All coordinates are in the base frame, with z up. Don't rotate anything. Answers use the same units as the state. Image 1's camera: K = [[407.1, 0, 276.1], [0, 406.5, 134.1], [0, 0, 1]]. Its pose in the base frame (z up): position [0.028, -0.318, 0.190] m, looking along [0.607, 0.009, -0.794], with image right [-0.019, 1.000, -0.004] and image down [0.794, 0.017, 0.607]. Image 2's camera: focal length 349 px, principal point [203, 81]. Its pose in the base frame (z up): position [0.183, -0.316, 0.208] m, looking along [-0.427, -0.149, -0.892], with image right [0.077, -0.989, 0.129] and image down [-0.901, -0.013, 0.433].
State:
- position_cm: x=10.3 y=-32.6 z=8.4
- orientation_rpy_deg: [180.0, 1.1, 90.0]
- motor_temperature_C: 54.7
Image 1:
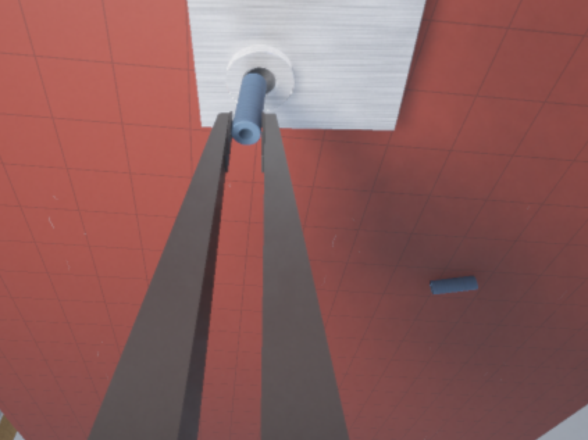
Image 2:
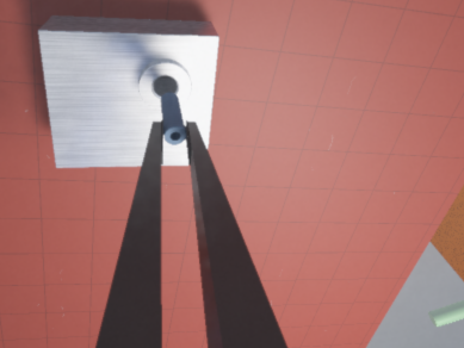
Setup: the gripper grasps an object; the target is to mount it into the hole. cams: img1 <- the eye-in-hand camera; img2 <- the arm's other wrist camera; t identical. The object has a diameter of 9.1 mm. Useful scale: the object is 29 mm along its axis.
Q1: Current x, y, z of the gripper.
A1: x=10.3 y=-32.6 z=8.4
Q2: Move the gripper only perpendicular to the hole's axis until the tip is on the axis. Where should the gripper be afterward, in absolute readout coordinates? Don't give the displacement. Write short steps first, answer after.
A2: Now at x=10.3 y=-32.6 z=8.4
Move by x=0.3 y=0.2 z=0.0
x: 10.3 + 0.3 = 10.6
y: -32.6 + 0.2 = -32.4
z: 8.4 + 0.0 = 8.4
Answer: x=10.6 y=-32.4 z=8.4
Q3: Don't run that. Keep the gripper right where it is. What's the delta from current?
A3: x=0.0 y=0.0 z=0.0
